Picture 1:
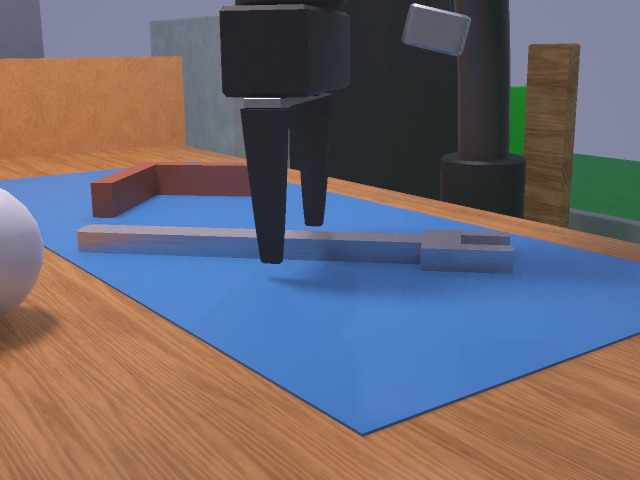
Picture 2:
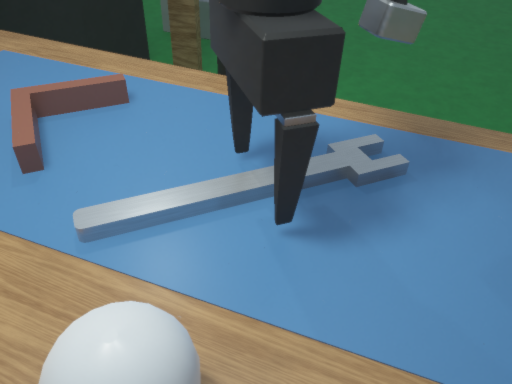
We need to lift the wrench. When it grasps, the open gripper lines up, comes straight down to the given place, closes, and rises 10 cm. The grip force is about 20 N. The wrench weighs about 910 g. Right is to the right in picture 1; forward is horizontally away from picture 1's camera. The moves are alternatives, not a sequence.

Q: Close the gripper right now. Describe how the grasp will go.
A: It's held firmly, and lifts cleanly.

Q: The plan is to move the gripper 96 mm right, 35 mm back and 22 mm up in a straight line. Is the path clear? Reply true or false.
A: true

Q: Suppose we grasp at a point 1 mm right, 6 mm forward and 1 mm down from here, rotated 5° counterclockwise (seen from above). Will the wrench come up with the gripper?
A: Yes.

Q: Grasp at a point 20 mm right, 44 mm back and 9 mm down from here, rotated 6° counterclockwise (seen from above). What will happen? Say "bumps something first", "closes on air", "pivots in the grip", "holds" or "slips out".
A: bumps something first

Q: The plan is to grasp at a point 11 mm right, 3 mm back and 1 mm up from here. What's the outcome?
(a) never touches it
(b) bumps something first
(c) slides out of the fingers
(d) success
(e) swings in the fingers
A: d

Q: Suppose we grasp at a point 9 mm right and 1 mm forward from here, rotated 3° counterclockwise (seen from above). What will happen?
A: It's held firmly, and lifts cleanly.

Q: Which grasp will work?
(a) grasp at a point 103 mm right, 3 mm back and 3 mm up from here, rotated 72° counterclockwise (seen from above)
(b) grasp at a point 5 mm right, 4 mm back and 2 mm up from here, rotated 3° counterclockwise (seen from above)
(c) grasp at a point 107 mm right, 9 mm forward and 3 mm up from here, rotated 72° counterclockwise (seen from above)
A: (b)

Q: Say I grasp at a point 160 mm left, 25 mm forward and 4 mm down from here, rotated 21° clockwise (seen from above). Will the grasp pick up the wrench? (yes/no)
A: no

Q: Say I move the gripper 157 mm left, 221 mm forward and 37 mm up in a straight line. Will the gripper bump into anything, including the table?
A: No

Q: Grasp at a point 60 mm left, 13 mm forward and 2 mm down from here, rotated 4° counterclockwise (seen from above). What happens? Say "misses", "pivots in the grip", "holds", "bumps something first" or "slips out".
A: pivots in the grip

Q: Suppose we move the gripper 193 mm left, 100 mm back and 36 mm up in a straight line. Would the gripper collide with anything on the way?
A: Yes

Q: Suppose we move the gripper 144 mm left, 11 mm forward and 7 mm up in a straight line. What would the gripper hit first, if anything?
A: Nothing

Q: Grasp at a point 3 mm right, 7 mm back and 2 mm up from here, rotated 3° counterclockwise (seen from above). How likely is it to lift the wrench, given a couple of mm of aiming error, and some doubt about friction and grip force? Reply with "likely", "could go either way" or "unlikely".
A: likely
